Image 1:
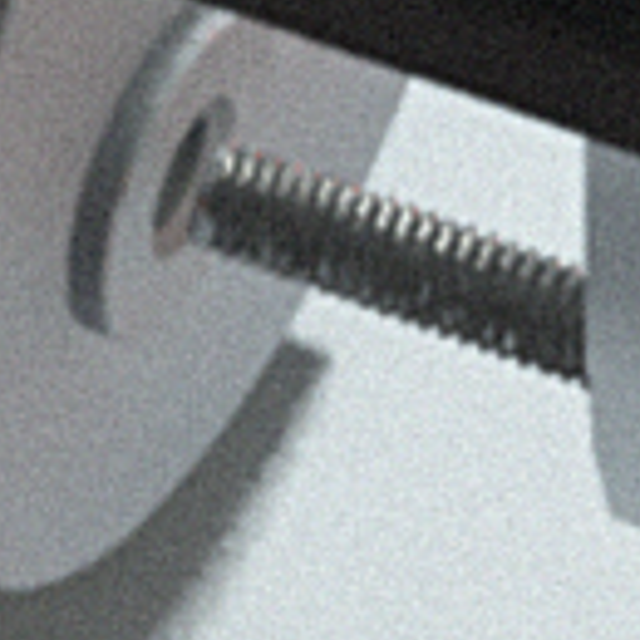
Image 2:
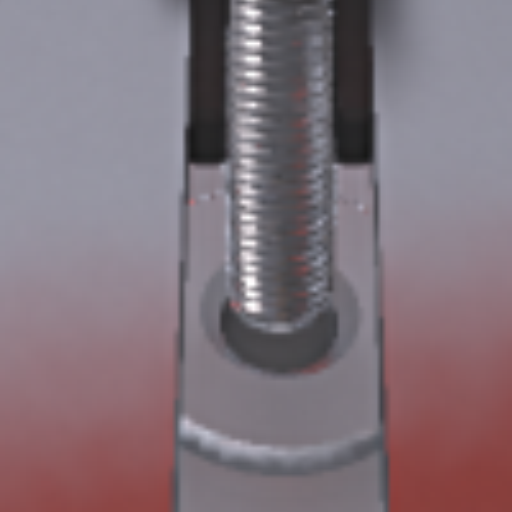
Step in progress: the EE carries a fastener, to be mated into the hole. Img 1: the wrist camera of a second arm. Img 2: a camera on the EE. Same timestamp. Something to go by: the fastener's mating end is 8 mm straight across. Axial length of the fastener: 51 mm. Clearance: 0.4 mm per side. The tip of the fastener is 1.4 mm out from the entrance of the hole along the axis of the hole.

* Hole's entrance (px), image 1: x=193, y=178
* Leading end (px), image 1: x=212, y=193
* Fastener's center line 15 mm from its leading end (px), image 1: x=418, y=268
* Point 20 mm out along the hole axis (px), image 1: x=461, y=288
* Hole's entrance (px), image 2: x=280, y=311
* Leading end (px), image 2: x=280, y=291
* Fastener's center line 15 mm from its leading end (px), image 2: x=280, y=158
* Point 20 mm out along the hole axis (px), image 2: x=299, y=135
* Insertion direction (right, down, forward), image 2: [-0.06, 0.69, 0.72]
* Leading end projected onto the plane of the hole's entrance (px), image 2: x=279, y=302
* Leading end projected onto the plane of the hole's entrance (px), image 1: x=194, y=185
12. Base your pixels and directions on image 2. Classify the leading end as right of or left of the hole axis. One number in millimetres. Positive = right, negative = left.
0
